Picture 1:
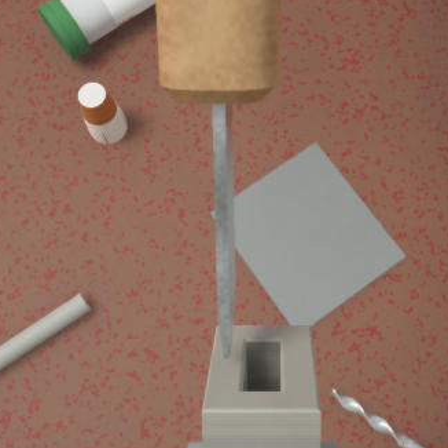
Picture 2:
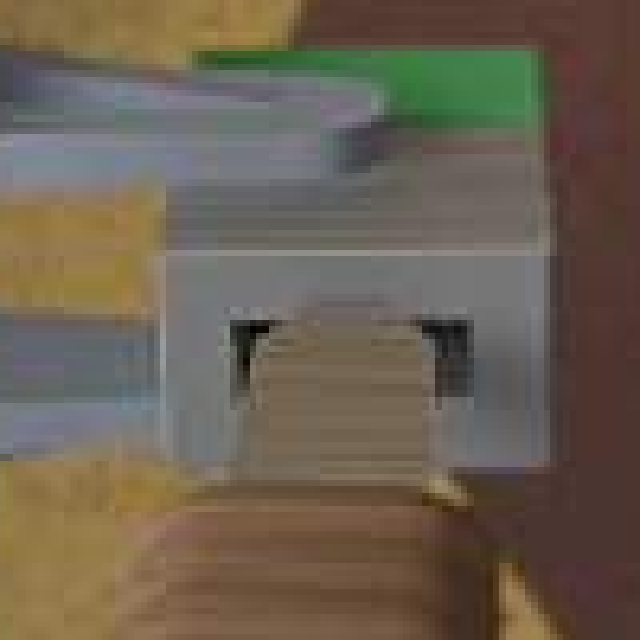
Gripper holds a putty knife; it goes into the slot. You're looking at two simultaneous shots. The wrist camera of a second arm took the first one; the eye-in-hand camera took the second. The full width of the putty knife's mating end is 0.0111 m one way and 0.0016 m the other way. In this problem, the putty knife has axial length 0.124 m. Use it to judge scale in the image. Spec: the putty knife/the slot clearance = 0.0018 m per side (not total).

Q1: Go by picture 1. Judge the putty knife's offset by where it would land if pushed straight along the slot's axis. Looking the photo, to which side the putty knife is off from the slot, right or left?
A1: Left
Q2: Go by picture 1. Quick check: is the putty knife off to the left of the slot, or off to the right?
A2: It's off to the left.
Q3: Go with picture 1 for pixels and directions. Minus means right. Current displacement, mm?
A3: 5.1 mm
